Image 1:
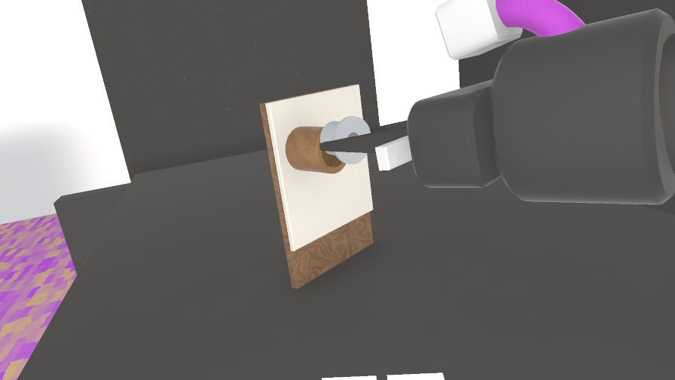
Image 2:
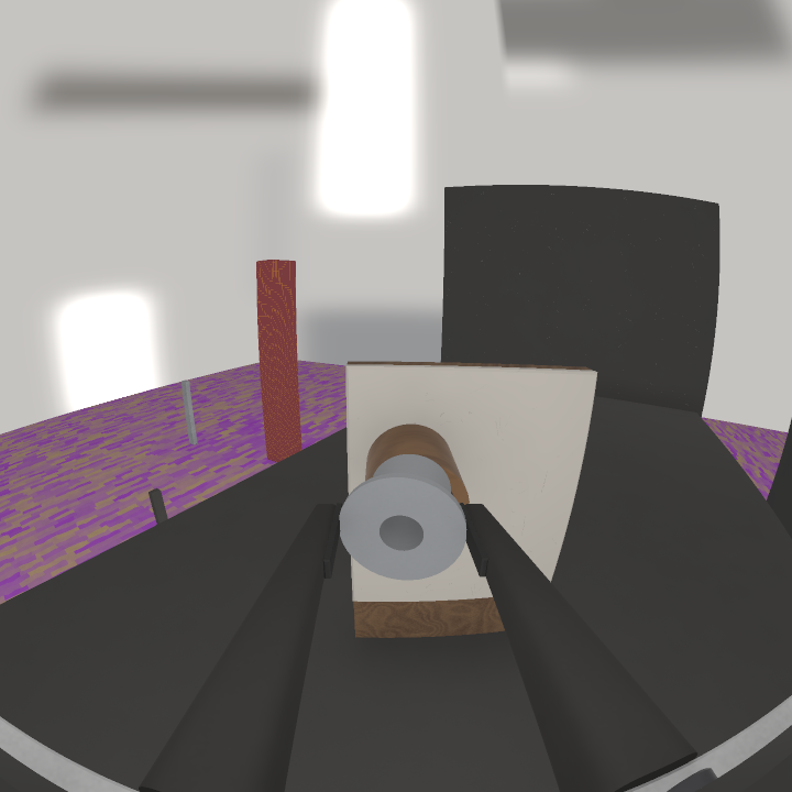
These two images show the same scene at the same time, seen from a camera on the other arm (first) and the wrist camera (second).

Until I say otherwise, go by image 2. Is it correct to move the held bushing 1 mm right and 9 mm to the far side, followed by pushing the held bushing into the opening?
No. Tilt the held bushing's rear end 10° right, pivoting on its leading end. Then make that move, and slide it straight in.
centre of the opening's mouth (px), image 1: (334, 150)
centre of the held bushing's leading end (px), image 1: (333, 137)
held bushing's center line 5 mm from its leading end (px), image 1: (338, 138)
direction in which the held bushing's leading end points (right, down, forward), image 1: [-0.60, -0.17, 0.78]
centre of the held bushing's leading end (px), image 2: (410, 490)
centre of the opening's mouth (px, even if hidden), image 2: (416, 511)
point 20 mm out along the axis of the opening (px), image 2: (423, 553)
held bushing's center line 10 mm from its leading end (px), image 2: (406, 510)
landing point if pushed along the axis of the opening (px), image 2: (409, 483)
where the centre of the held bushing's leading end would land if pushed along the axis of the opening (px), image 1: (329, 137)
